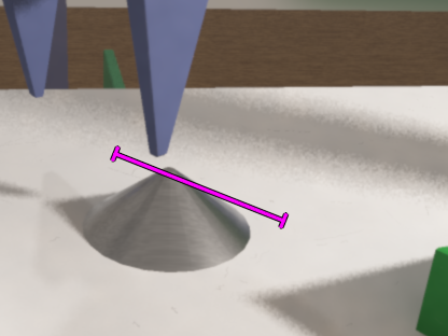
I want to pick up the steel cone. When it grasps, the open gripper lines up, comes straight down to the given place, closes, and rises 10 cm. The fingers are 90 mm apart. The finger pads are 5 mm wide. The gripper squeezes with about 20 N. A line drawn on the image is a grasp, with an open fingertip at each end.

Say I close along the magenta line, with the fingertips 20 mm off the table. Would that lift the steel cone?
No.
